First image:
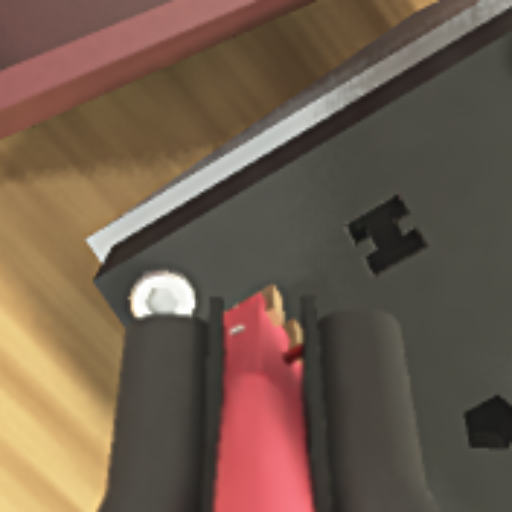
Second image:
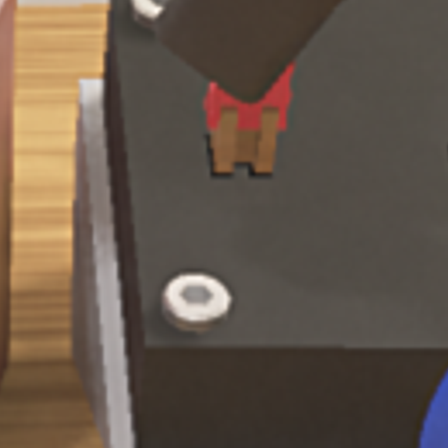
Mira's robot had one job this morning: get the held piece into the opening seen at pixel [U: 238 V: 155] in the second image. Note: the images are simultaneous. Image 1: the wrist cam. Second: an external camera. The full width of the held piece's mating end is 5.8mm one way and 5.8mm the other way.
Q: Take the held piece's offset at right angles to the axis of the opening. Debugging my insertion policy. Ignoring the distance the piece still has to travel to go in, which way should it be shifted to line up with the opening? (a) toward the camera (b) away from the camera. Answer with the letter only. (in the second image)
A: b

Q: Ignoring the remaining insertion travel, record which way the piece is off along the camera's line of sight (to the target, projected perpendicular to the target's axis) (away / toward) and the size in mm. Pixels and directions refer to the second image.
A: Toward, 14.6 mm

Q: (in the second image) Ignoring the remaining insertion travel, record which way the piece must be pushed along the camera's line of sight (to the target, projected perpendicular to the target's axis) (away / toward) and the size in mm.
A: Away, 14.6 mm

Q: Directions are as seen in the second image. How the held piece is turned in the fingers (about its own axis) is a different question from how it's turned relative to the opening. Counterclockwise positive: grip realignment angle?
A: -30°

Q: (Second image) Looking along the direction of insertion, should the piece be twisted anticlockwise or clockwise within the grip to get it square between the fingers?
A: clockwise
